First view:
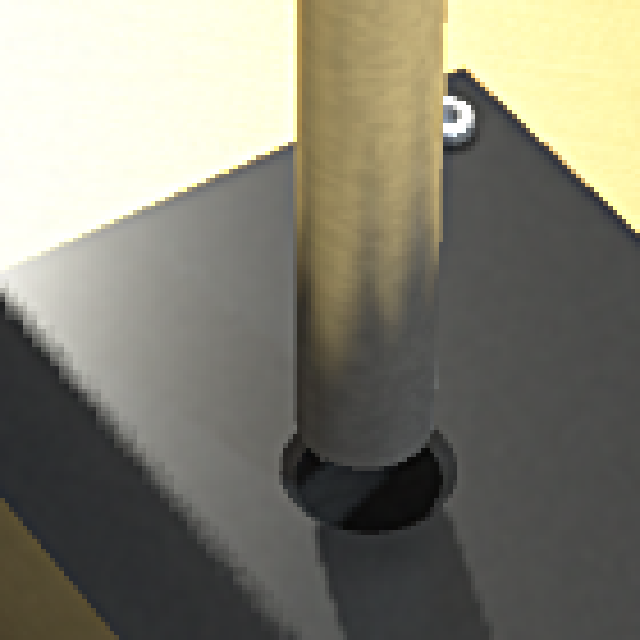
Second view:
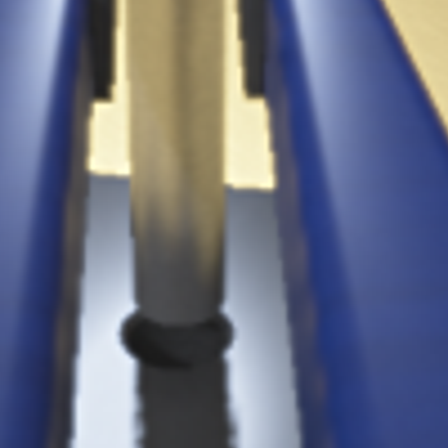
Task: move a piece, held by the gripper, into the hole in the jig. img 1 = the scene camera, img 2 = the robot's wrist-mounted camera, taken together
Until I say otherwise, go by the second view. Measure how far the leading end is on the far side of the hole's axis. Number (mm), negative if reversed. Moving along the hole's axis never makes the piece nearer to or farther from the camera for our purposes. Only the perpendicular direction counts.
-0.1
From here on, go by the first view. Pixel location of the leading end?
(365,418)
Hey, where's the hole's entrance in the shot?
(368,468)
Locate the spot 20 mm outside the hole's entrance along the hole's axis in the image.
(371,276)
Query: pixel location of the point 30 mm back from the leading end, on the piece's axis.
(369,115)
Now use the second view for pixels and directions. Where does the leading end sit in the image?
(179,297)
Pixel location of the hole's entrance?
(176,333)
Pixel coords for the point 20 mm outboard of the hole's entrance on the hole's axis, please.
(174,197)
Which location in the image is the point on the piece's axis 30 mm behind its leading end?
(176,75)
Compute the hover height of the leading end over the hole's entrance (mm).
5.6 mm
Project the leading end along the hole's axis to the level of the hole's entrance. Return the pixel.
(179,334)
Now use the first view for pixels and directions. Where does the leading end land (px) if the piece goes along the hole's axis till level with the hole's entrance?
(364,470)
